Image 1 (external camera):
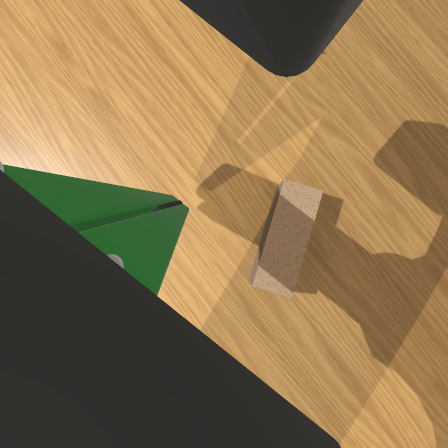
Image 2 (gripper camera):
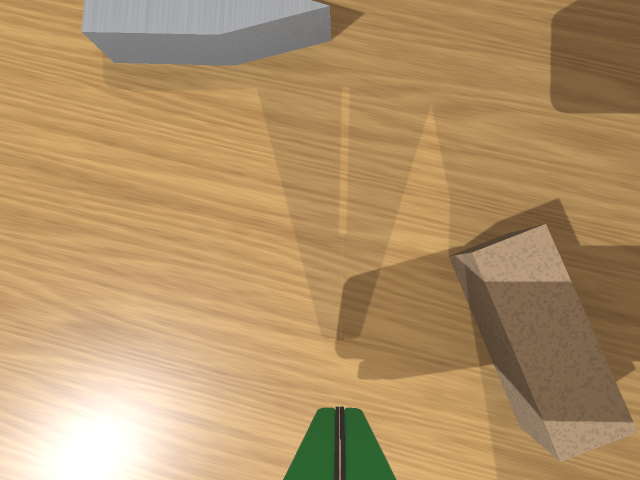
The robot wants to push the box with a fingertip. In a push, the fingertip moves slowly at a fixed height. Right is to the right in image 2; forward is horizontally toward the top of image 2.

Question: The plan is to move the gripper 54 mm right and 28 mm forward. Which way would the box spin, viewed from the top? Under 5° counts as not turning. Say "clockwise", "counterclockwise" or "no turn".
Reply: clockwise

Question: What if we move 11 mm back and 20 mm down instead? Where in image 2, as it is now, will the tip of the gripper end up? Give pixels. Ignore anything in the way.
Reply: (340, 430)

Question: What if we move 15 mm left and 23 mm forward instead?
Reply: (288, 334)

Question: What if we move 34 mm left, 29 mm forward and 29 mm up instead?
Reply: (194, 322)

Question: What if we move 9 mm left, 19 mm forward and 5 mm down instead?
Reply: (310, 344)
